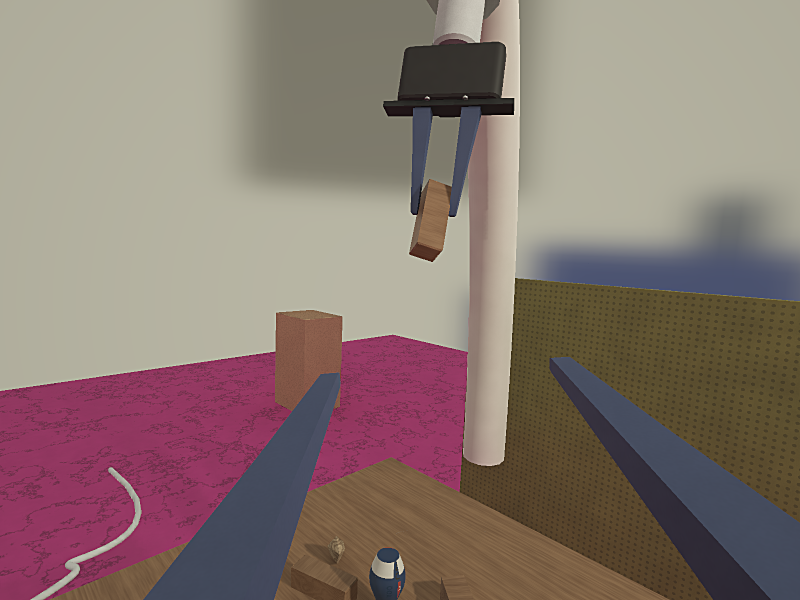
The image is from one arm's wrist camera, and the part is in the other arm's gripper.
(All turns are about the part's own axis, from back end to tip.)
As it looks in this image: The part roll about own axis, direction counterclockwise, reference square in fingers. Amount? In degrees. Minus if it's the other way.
-29
